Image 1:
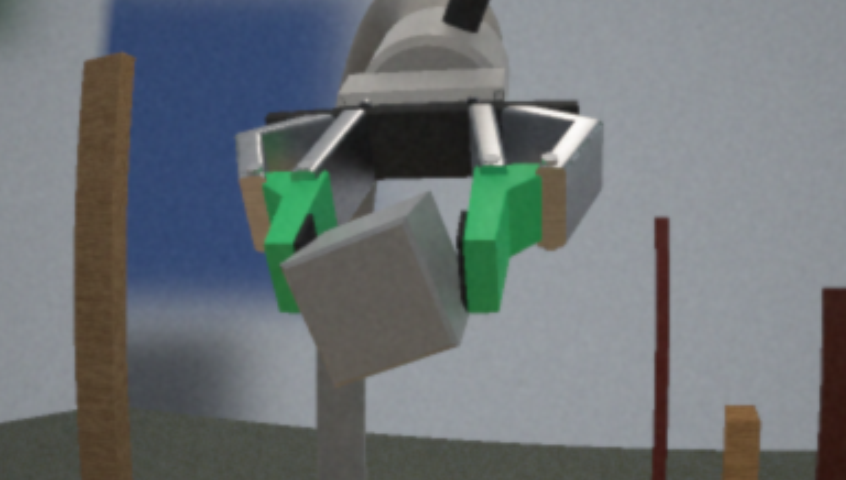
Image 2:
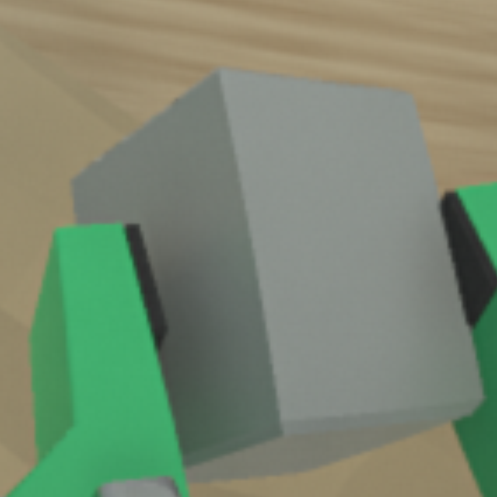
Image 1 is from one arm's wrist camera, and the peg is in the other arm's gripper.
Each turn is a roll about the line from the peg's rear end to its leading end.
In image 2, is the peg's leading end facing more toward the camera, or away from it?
Away
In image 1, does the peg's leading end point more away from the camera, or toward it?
Toward
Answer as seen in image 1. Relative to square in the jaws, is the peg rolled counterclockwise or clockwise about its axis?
Counterclockwise
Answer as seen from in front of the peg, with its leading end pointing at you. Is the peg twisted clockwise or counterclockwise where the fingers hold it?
Counterclockwise
